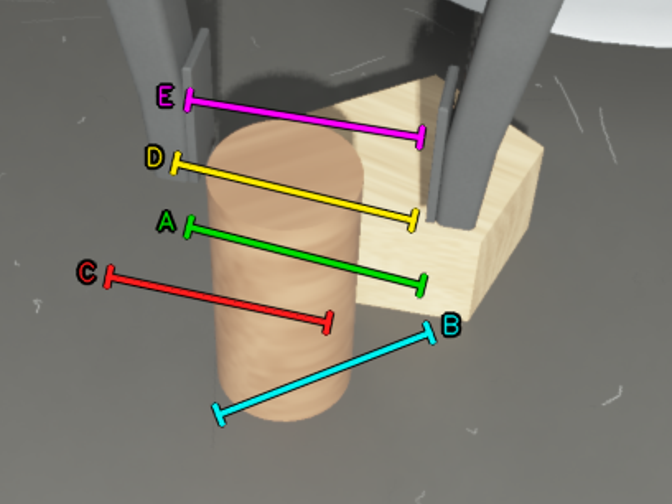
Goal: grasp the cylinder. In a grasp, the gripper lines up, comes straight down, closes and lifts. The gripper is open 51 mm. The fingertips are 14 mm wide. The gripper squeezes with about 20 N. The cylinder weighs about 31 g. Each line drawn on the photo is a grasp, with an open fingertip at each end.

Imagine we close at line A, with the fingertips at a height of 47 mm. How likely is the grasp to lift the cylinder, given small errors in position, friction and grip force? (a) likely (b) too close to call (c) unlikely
a
